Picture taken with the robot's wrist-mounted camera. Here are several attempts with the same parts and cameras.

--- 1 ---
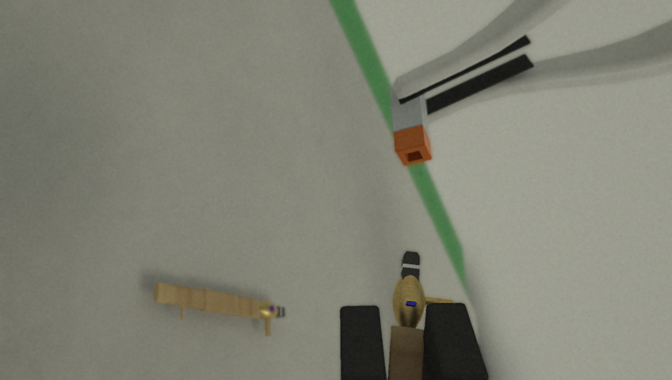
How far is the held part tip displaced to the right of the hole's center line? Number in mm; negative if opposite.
-3
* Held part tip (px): (410, 253)
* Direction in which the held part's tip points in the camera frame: [0.13, -0.86, 0.49]

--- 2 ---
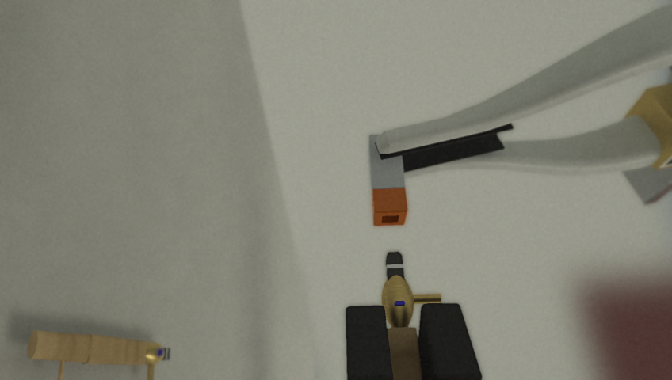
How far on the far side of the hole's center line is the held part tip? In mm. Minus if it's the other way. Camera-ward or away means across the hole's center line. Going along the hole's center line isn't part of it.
0
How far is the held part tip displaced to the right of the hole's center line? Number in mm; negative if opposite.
0
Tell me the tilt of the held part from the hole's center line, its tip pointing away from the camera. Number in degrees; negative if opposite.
0
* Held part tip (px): (393, 253)
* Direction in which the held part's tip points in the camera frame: [-0.02, -0.86, 0.51]
